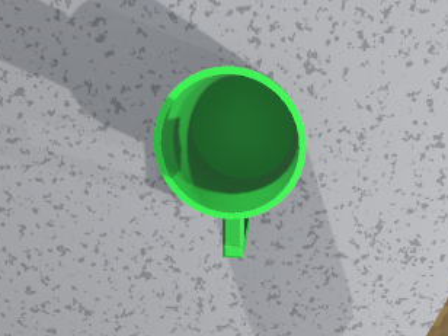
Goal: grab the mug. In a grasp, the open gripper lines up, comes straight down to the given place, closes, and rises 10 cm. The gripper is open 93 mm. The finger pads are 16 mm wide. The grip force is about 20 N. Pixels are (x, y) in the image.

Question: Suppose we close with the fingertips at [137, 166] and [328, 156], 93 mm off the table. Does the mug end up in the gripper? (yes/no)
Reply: no
